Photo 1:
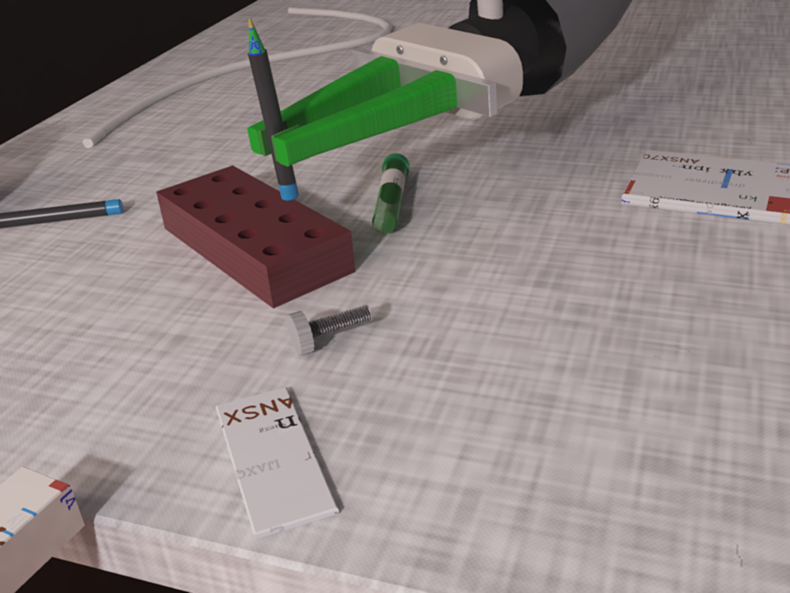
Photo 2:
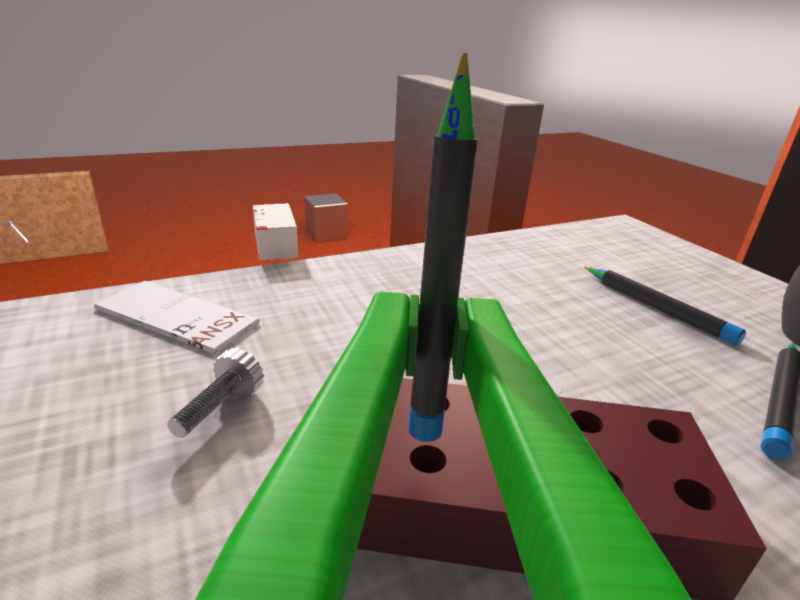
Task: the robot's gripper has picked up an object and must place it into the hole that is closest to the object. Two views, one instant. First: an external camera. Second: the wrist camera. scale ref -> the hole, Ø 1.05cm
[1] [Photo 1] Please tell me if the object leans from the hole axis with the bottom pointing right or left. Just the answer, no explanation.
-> right
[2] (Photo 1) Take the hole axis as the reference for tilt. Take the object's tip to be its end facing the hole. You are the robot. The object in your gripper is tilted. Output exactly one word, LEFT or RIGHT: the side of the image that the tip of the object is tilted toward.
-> RIGHT
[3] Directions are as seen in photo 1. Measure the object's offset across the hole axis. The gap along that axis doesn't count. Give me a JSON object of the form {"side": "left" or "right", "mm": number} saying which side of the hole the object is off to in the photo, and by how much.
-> {"side": "right", "mm": 2.7}
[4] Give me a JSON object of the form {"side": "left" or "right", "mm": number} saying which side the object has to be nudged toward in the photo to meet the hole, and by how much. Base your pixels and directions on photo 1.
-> {"side": "left", "mm": 2.7}
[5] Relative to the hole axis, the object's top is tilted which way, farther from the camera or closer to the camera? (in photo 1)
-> closer
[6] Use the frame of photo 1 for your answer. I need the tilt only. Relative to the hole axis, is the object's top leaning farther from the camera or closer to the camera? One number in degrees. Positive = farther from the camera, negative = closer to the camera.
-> -2
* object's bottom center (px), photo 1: (290, 197)
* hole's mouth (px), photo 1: (288, 218)
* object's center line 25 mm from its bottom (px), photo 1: (280, 153)
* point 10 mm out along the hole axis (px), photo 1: (285, 200)
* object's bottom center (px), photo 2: (424, 433)
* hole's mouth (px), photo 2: (428, 458)
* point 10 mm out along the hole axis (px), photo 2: (430, 432)
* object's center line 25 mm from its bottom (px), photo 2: (433, 353)
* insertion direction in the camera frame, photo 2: [-0.05, 0.87, 0.49]
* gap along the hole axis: 11.5 mm
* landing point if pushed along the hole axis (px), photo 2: (421, 463)
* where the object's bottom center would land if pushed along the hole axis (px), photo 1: (293, 217)
